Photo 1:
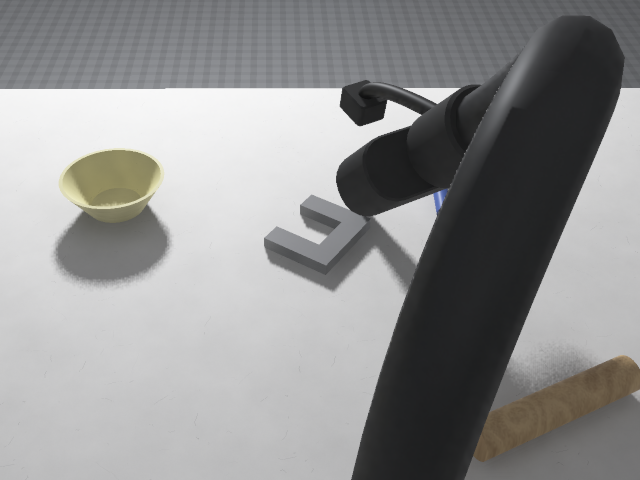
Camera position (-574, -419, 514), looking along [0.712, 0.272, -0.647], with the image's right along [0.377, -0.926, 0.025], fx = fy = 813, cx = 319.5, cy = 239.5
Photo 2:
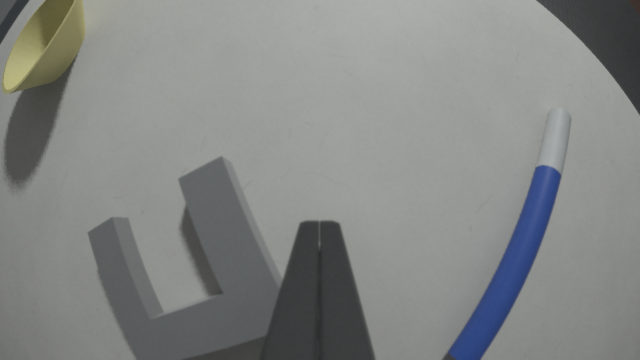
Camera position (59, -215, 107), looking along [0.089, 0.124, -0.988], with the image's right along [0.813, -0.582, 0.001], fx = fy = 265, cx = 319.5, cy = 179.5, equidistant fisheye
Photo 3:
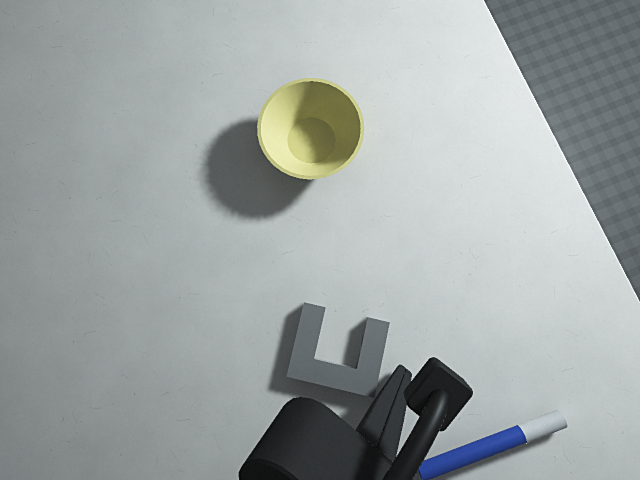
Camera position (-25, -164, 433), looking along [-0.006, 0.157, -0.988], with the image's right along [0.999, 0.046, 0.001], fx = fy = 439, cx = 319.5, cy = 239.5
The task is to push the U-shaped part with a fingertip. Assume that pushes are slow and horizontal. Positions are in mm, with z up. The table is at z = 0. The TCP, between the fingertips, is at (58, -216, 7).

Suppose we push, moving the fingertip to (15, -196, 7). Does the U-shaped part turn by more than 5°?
Yes

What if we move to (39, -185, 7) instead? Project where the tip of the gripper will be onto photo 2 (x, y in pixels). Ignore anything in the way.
(236, 185)
